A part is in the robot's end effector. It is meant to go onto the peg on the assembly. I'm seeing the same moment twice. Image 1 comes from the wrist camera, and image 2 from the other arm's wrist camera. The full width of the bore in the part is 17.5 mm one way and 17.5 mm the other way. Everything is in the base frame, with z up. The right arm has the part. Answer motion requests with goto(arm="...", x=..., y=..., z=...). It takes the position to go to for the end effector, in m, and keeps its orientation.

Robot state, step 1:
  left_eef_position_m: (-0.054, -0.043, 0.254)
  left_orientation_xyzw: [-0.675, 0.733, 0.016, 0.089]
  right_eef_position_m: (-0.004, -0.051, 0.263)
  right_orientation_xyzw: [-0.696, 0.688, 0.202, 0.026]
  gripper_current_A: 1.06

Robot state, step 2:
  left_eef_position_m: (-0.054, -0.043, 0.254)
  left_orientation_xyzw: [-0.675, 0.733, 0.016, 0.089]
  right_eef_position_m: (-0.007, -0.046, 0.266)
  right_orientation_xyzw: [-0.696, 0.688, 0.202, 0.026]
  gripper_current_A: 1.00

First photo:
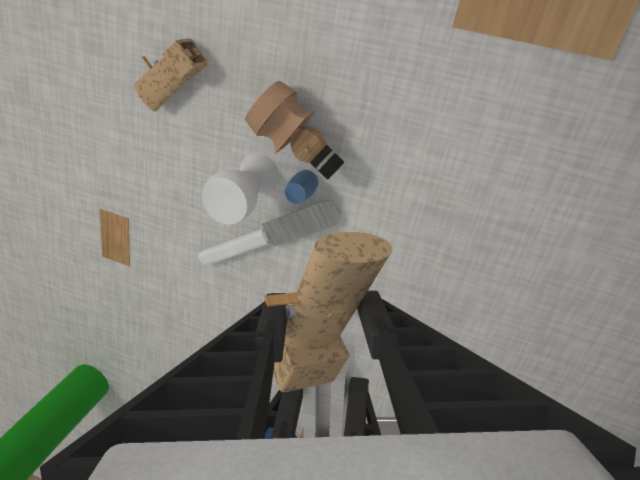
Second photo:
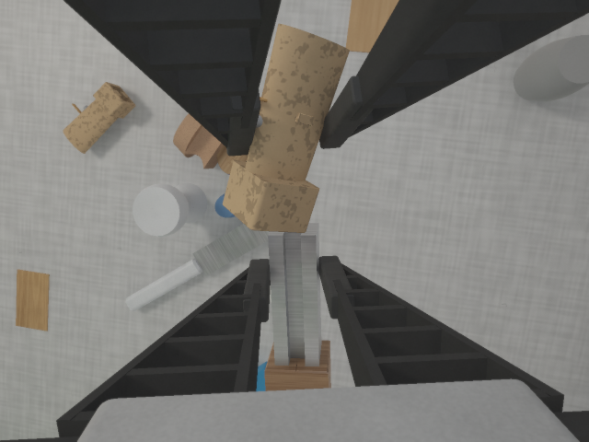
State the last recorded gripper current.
1.00 A
